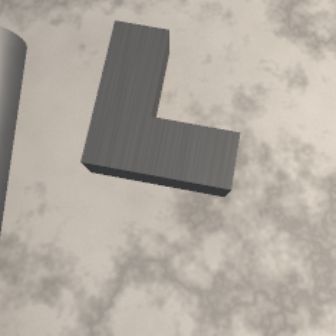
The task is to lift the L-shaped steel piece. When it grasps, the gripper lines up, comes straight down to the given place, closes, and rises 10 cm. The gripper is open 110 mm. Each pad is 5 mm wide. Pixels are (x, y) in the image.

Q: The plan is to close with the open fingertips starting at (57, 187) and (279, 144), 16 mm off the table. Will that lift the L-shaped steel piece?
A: No
